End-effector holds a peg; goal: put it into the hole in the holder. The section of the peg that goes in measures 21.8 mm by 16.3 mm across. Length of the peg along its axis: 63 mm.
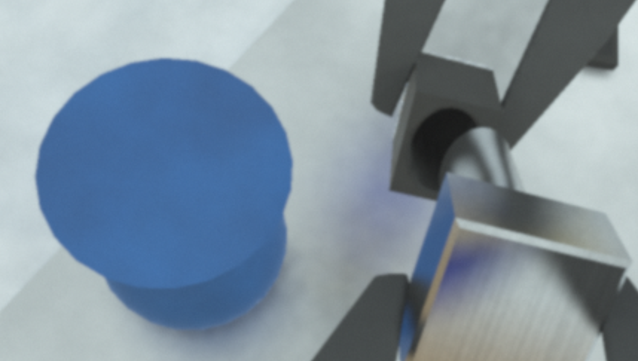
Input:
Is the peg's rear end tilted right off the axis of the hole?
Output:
yes
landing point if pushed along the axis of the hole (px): [472, 153]
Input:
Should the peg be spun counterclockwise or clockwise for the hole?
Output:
Counterclockwise
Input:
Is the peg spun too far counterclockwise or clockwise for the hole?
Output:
Clockwise
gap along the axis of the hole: 9.1 mm
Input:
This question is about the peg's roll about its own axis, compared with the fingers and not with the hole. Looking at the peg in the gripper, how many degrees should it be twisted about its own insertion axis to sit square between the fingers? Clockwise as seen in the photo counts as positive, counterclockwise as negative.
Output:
-19°
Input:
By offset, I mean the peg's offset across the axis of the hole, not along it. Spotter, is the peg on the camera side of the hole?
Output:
No
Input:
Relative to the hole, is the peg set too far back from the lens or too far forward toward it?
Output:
Too far back from the lens, 1.2 mm.
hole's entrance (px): [445, 152]
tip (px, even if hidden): [475, 169]
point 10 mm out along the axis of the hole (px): [446, 169]
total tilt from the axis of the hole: 3 deg
